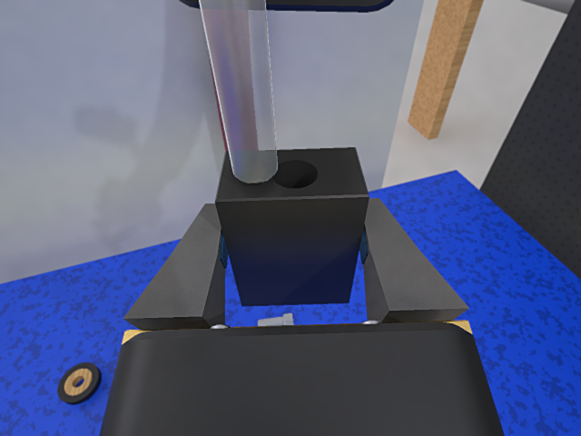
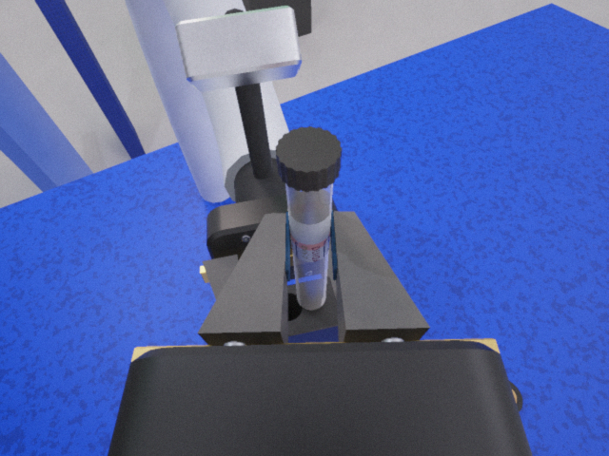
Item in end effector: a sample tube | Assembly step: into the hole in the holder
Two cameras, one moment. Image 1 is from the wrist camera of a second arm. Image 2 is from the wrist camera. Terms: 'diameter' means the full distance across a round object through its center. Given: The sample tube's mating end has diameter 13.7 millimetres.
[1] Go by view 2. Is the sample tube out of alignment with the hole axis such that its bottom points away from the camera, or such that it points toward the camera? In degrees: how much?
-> 1° toward
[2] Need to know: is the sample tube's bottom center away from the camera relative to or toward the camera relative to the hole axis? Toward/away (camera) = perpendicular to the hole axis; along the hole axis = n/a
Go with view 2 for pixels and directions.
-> away
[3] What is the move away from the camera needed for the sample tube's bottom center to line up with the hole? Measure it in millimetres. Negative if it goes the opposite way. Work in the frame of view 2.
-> -2.5
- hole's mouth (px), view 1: (294,173)
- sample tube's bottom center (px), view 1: (255,170)
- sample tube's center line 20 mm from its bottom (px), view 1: (247,109)
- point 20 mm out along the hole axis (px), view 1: (293,114)
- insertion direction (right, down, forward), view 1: [0.03, 0.70, 0.71]
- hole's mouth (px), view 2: (287,306)
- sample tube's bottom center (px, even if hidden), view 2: (311,297)
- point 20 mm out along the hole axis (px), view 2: (284,289)
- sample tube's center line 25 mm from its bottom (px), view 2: (310,273)
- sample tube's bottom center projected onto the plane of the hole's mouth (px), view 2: (311,299)
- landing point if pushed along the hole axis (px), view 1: (256,177)
